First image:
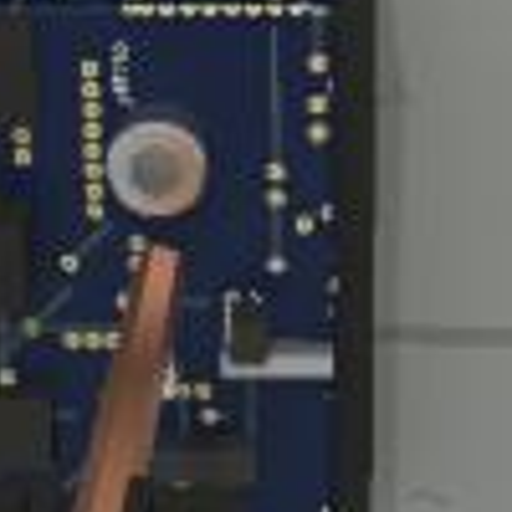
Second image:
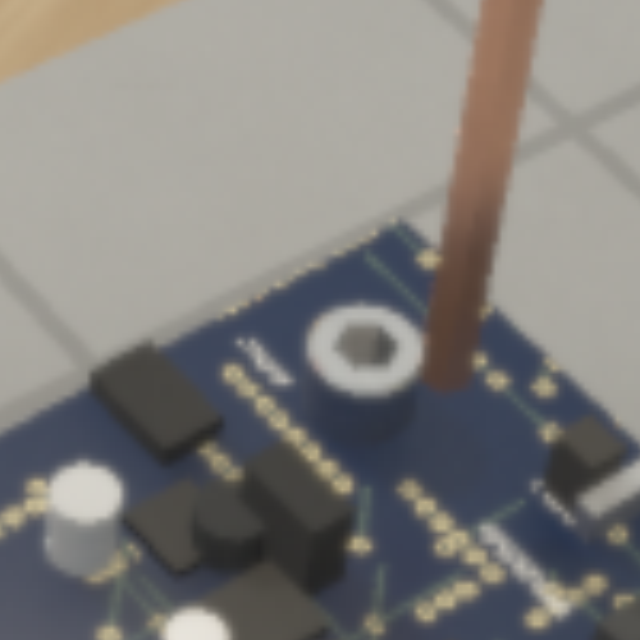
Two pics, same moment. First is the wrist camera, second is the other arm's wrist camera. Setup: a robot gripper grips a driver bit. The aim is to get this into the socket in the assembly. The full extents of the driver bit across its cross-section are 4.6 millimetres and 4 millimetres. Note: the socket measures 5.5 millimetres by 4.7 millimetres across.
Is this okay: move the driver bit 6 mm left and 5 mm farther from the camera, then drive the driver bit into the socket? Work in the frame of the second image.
Not yet. Roll the driver bit 14.0 deg clockwise, as seen from its rear end. Then make that move, and push it straight in.
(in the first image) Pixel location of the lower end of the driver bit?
(160, 267)
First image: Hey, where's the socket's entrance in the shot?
(156, 171)
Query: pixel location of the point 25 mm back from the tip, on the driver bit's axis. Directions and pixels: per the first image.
(140, 362)
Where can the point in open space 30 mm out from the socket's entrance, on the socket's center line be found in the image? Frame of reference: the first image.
(129, 286)
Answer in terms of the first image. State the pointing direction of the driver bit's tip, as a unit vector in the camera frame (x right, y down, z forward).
[0.00, -0.38, 0.92]
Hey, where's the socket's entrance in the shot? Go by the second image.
(367, 346)
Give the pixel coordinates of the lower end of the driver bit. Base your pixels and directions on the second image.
(444, 374)
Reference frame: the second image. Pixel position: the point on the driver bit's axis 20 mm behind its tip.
(479, 181)
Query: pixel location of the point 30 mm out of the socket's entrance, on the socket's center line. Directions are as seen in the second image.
(419, 60)
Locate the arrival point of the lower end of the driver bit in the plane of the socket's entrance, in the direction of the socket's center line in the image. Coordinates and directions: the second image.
(437, 407)
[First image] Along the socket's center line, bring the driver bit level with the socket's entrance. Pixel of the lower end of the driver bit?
(163, 253)
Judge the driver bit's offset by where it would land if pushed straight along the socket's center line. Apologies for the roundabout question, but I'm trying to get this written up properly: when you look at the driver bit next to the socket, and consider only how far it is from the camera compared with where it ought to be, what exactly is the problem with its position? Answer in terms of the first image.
It's too far from the camera
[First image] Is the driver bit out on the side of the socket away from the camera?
Yes
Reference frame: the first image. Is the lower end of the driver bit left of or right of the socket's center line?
right
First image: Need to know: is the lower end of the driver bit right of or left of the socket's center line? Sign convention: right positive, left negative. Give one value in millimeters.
2
